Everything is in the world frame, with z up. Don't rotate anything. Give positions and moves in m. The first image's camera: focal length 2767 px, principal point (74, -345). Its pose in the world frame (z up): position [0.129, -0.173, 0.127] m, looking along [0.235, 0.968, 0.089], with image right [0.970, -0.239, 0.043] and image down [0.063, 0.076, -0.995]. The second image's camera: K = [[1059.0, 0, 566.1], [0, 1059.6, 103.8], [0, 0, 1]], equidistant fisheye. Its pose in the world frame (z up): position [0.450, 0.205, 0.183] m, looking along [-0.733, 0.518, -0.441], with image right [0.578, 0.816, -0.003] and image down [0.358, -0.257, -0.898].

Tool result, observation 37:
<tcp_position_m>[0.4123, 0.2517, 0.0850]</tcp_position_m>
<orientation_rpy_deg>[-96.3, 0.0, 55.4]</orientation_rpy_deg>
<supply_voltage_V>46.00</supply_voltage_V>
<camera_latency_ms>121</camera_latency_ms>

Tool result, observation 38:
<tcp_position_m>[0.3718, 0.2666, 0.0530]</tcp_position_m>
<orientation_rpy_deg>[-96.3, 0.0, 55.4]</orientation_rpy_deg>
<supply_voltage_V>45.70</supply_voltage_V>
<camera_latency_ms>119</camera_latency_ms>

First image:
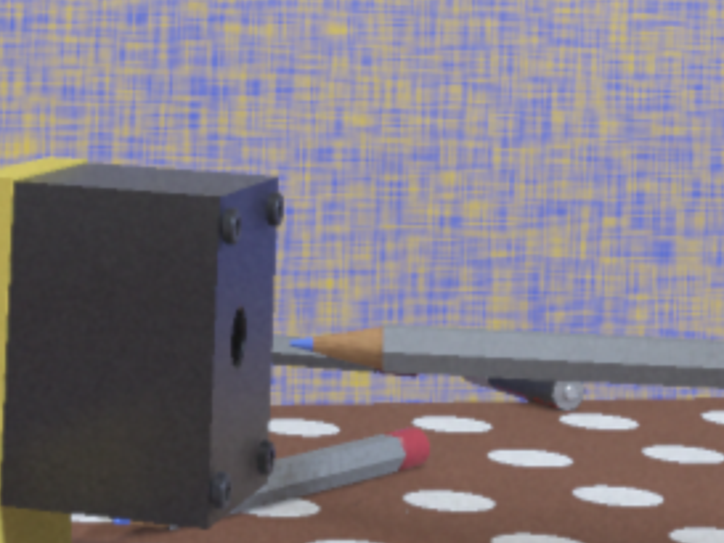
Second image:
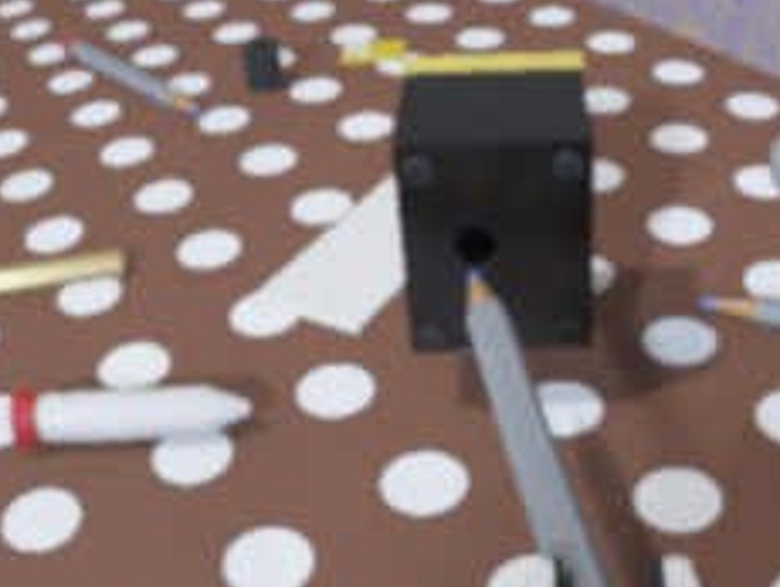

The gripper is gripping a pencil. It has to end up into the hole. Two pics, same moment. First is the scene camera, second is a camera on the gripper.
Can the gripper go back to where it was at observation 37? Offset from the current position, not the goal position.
[0.0405, -0.0149, 0.0320]
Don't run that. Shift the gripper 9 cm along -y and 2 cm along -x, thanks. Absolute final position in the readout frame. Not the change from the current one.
[0.3518, 0.1766, 0.0530]
